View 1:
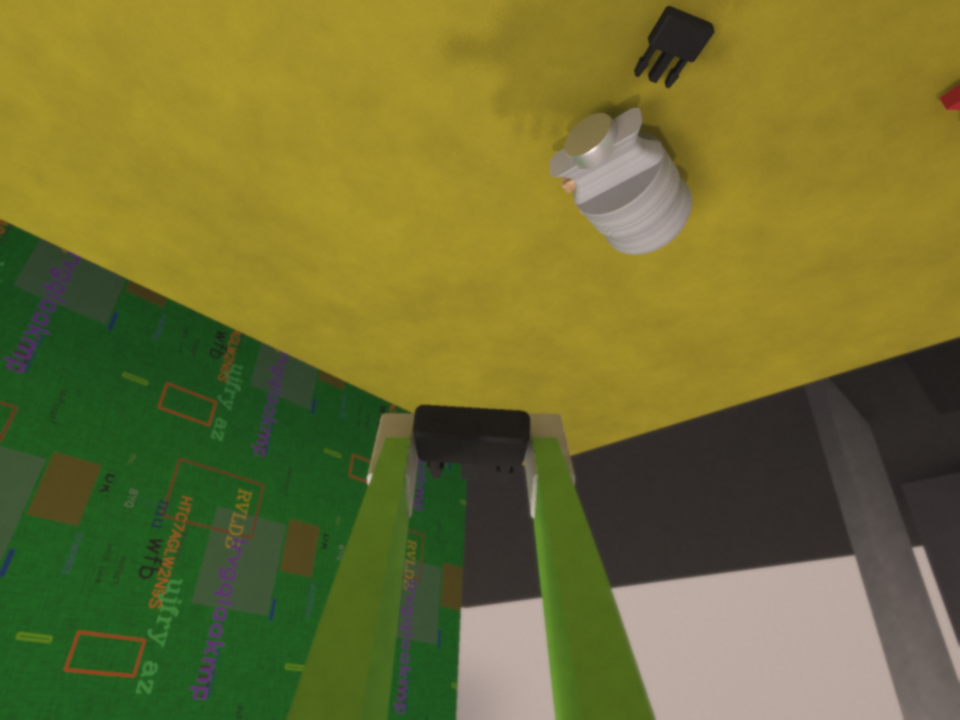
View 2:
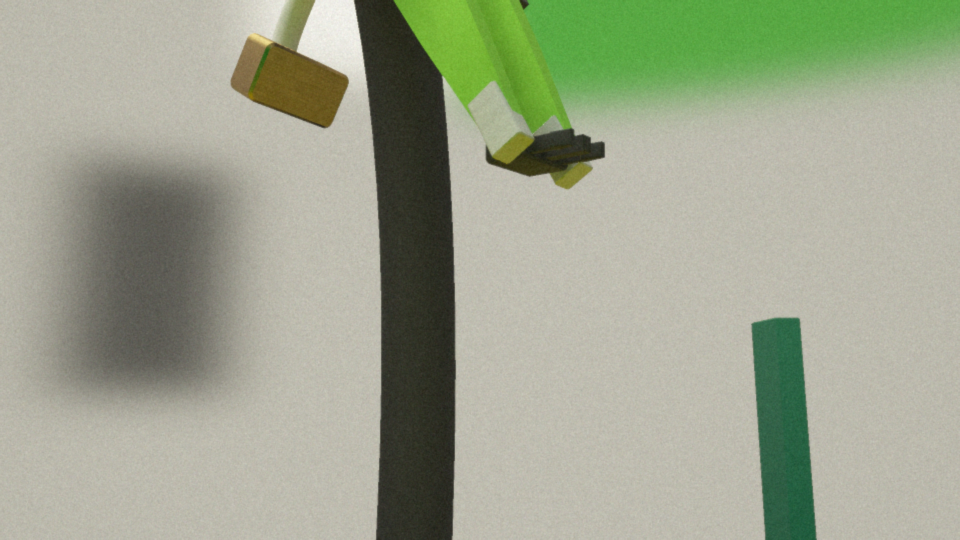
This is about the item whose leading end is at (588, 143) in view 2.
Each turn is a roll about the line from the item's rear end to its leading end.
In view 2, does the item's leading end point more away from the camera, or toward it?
Toward

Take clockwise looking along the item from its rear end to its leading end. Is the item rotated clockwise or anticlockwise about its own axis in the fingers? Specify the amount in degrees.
Clockwise, 4°

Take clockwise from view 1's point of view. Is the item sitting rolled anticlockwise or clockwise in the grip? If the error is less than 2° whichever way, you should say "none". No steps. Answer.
Clockwise
